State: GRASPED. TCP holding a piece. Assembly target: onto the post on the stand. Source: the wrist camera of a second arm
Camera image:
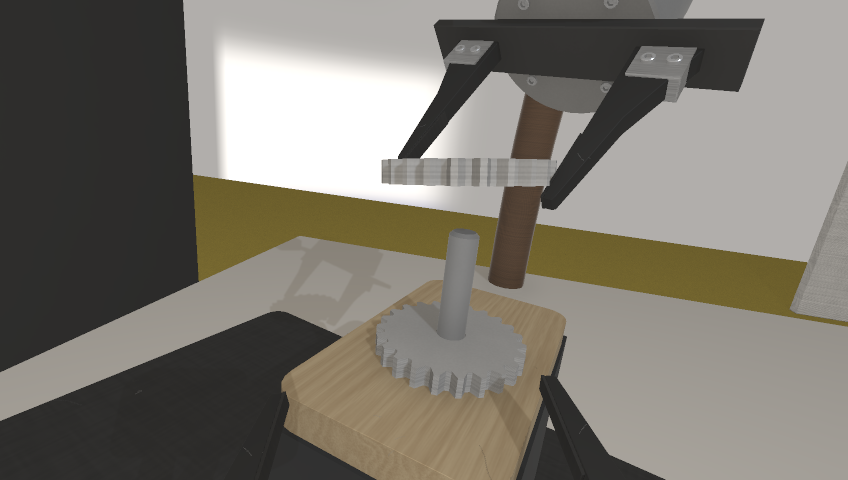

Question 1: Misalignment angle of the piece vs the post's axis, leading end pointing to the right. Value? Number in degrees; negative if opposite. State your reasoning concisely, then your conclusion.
Leading end at (466, 183)
10 mm back along its center line: (467, 153)
If it were straight, that would be at (470, 153)
The difference has a component of 3.2 px to the left
At about 2.98 px/mm, that's 3.2 / 2.98 = 1.1 mm
Its upper end leans asin(1.1 / 10) = 6° that way, so its leading end points to the right
So: +6
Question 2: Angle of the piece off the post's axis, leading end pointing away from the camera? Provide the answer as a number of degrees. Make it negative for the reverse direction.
-5
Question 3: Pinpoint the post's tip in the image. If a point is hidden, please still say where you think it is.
(464, 231)
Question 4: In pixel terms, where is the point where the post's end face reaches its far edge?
(465, 228)
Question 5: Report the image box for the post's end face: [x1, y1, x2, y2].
[453, 228, 476, 234]
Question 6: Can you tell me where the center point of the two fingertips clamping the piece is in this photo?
(466, 182)
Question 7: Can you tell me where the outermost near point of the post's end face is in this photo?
(464, 234)
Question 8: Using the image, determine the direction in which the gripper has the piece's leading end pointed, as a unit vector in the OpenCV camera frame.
[-0.01, 0.98, 0.17]
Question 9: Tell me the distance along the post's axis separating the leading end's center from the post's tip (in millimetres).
17.5
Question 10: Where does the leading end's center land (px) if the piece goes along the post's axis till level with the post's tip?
(459, 232)
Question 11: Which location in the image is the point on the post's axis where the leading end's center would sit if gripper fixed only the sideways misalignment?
(471, 183)
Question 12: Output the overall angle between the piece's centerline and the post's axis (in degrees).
8
